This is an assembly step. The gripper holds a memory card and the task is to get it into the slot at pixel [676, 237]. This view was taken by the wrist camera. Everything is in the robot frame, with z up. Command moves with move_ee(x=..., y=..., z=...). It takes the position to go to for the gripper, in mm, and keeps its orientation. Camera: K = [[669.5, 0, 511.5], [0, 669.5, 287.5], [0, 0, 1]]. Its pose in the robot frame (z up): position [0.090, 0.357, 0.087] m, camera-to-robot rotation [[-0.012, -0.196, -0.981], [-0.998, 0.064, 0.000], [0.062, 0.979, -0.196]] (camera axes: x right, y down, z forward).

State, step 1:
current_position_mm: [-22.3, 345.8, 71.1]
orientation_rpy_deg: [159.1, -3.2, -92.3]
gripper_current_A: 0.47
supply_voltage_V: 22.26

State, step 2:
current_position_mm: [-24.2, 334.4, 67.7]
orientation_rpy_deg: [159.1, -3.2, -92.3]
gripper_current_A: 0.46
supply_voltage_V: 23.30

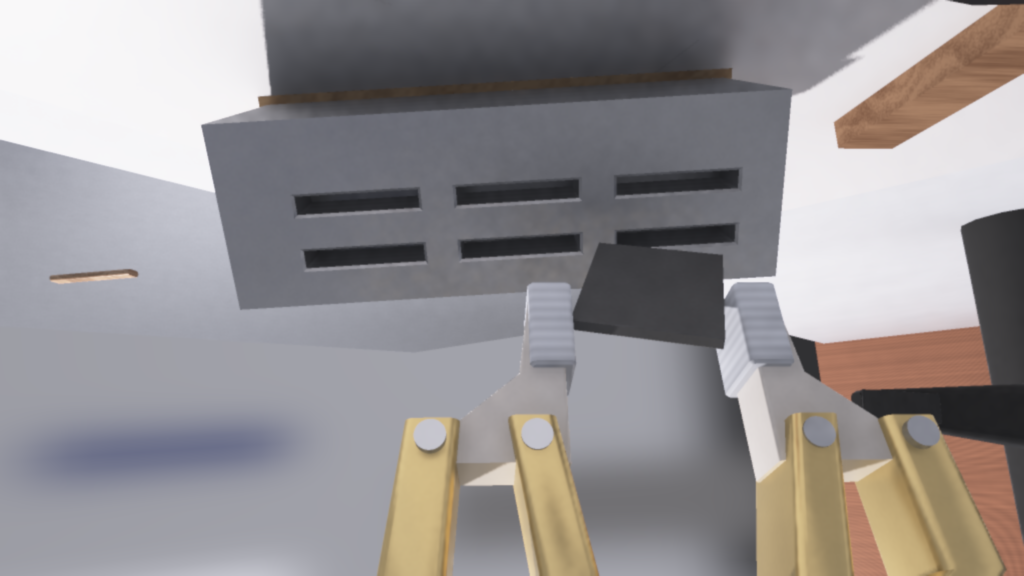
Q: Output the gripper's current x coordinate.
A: -24.2

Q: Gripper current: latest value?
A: 0.46 A

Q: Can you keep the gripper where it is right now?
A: move_ee(x=-24.2, y=334.4, z=67.7)

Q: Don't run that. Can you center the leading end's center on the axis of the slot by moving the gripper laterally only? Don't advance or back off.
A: move_ee(x=-24.7, y=327.7, z=68.5)

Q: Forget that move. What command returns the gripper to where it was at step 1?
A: move_ee(x=-22.3, y=345.8, z=71.1)
